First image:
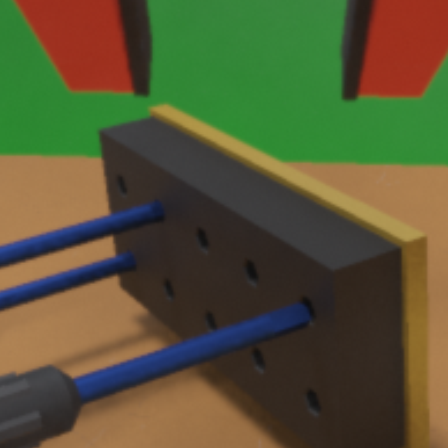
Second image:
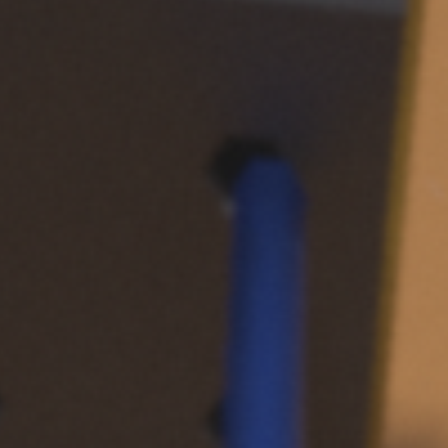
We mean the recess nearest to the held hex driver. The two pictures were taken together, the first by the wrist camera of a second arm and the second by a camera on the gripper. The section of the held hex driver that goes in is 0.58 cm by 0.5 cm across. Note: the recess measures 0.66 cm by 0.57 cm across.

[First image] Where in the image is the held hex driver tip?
[304, 314]
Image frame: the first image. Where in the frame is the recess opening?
[306, 309]
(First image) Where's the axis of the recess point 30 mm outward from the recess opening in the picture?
[190, 350]
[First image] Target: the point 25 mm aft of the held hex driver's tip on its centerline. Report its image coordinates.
[209, 346]
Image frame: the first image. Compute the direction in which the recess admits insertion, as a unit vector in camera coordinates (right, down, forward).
[0.85, -0.28, 0.44]
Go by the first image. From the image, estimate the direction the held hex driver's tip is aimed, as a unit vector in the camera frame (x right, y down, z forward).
[0.83, -0.26, 0.49]
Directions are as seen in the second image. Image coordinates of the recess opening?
[248, 175]
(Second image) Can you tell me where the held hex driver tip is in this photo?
[270, 189]
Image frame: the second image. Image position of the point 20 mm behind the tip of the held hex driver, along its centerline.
[265, 336]
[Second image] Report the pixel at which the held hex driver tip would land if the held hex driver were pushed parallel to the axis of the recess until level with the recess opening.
[271, 176]
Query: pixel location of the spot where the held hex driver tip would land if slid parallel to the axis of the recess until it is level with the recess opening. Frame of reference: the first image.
[311, 312]
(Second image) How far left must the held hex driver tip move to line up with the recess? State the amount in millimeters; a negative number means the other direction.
+2
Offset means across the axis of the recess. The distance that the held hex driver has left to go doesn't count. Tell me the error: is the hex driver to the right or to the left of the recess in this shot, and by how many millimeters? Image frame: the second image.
To the right, 2 millimeters
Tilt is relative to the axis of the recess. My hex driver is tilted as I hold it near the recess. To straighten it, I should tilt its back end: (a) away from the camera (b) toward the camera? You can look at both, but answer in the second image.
a
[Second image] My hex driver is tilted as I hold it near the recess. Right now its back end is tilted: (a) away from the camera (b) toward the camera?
b
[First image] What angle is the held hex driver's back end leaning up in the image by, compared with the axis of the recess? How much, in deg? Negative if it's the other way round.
+1
